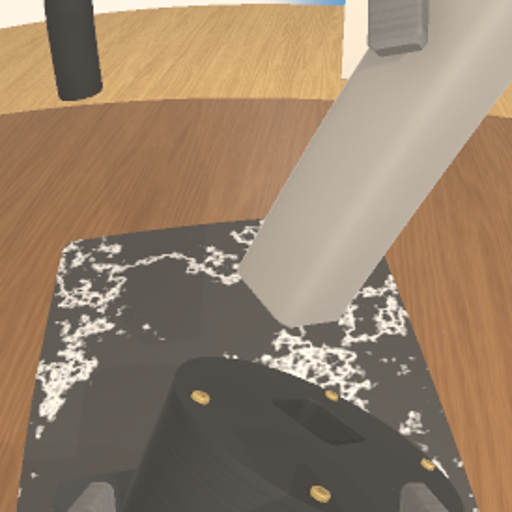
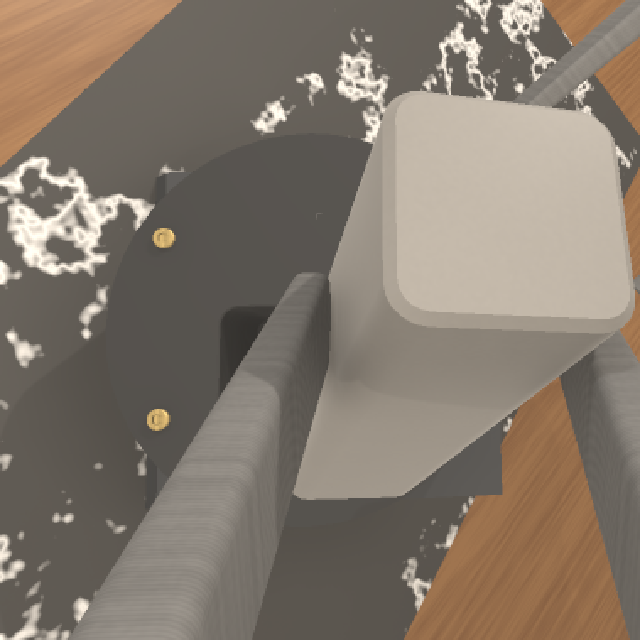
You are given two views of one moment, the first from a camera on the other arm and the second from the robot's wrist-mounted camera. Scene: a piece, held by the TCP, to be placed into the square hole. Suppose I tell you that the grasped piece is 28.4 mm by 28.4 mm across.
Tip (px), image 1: (287, 295)
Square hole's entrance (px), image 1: (319, 419)
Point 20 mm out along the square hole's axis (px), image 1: (345, 370)
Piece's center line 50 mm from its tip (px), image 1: (370, 166)
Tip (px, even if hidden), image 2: (351, 435)
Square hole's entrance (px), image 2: (274, 359)
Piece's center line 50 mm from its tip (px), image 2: (392, 376)
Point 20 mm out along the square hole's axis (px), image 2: (258, 358)
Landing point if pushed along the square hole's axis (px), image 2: (365, 425)
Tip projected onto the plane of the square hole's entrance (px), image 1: (240, 392)
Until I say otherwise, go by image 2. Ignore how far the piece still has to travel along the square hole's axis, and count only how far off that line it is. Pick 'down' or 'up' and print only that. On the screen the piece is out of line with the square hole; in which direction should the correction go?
up
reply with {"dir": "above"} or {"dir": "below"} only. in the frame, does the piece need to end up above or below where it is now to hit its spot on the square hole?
{"dir": "above"}
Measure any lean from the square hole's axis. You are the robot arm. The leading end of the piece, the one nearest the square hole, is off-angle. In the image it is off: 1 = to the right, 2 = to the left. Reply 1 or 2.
2
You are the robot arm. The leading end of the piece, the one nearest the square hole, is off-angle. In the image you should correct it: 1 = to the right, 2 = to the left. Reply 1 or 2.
1
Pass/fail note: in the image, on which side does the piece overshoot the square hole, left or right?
Right
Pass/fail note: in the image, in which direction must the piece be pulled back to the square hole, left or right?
Left
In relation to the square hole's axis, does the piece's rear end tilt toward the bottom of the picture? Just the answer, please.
No
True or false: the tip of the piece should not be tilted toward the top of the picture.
False
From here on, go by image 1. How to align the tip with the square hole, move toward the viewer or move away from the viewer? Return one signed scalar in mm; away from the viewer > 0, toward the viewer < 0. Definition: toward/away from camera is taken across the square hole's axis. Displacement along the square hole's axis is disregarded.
+12
